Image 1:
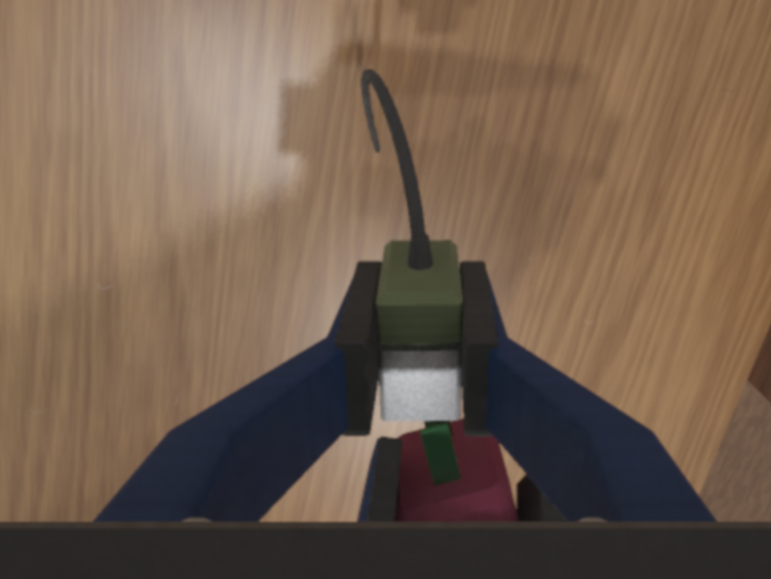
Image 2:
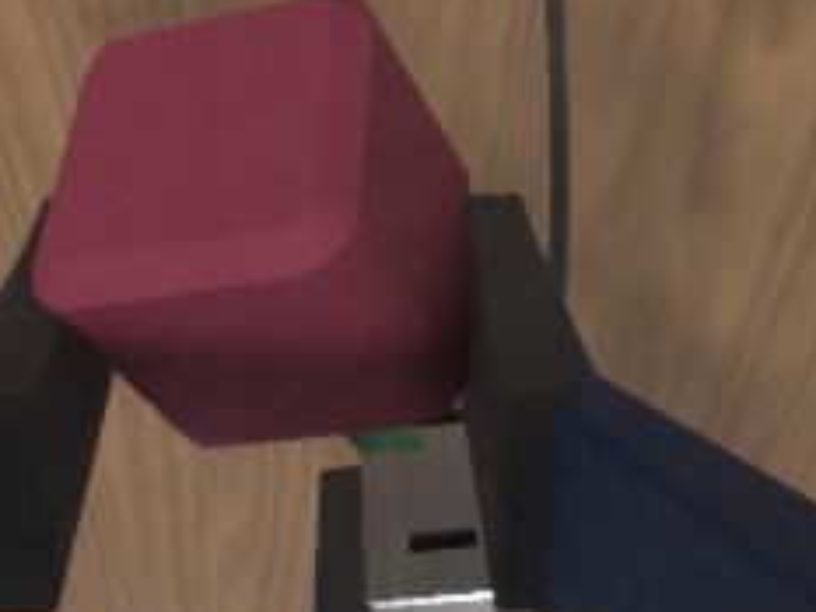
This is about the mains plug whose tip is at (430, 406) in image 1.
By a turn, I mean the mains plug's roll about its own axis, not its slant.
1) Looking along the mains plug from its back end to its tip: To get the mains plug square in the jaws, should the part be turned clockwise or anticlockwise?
anticlockwise

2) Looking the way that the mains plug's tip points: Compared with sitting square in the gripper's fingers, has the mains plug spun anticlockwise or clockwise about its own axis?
clockwise
